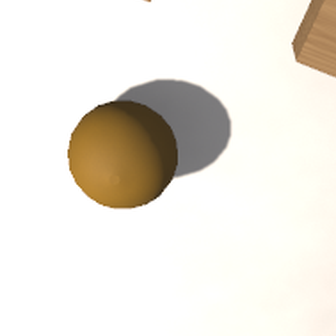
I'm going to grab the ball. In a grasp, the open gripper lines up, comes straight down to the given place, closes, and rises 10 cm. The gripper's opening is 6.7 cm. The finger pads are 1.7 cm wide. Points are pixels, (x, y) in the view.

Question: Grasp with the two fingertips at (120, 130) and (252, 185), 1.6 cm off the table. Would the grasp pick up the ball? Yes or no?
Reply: No
